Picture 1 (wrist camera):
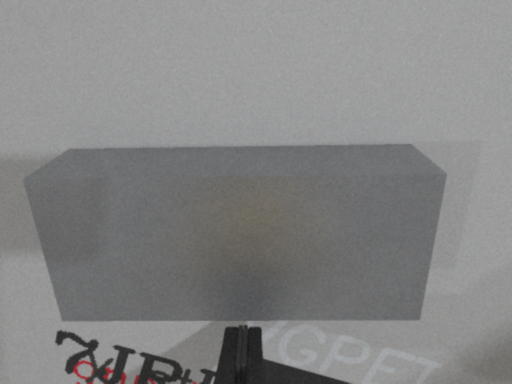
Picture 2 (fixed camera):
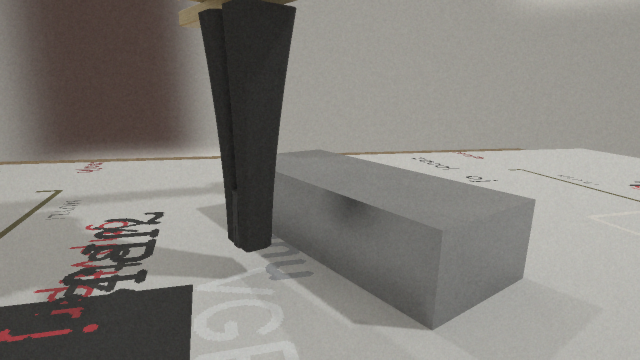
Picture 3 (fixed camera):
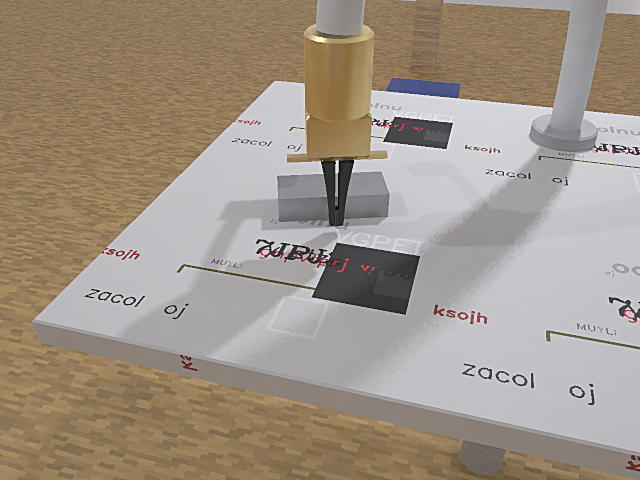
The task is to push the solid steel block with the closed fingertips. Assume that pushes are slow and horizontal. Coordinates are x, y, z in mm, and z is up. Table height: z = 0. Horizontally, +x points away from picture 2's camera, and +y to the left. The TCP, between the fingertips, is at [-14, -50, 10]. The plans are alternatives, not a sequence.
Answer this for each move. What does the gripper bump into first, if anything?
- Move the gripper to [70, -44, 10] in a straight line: The solid steel block
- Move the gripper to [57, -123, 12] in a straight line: The solid steel block
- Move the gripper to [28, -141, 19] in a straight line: The solid steel block
